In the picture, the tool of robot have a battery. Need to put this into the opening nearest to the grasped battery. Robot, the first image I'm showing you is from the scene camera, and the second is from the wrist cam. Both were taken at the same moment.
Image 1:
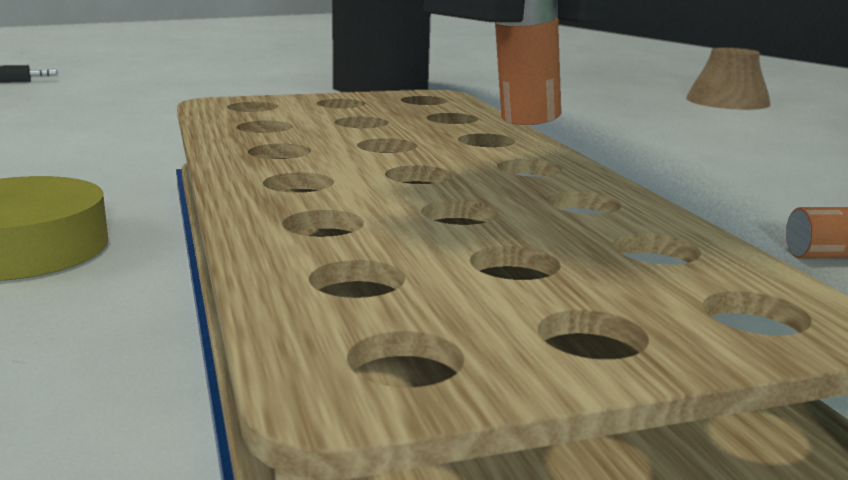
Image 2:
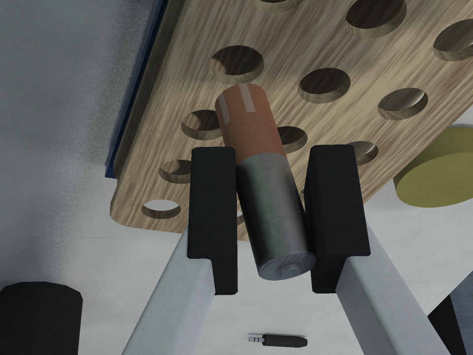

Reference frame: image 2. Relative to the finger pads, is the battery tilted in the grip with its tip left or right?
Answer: Left
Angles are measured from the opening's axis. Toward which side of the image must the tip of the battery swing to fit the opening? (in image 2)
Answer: Right
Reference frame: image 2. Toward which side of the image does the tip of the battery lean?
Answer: Left
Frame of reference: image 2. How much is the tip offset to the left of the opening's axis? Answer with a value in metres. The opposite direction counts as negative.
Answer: -0.0003
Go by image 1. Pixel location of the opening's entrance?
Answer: [529, 167]
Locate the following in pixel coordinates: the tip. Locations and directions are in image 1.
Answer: [531, 116]
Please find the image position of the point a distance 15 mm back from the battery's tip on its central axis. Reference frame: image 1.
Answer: [528, 54]
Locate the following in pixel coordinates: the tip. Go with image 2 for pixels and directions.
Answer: [240, 100]
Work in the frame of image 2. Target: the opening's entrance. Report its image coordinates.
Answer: [236, 66]
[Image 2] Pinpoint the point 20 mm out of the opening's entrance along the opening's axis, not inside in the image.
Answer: [240, 121]
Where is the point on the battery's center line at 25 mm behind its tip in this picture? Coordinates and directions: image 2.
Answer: [262, 176]
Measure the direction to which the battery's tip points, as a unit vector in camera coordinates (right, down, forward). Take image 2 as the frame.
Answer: [-0.22, -0.82, 0.53]
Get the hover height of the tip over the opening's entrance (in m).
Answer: 0.0126
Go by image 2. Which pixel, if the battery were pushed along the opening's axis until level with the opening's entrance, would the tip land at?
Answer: [237, 66]
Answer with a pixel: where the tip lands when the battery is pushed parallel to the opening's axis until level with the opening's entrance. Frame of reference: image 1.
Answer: [527, 167]
